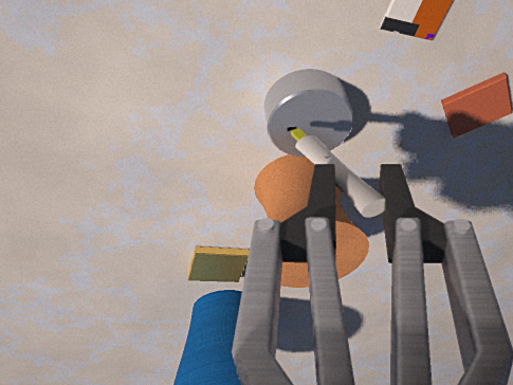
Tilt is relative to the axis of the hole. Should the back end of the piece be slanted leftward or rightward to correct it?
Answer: It should be slanted leftward.
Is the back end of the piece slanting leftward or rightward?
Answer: It slants rightward.
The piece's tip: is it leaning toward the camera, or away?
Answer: away
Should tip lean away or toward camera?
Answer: toward
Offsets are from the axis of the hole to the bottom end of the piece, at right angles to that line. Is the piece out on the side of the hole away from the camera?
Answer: No
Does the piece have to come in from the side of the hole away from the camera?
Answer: No
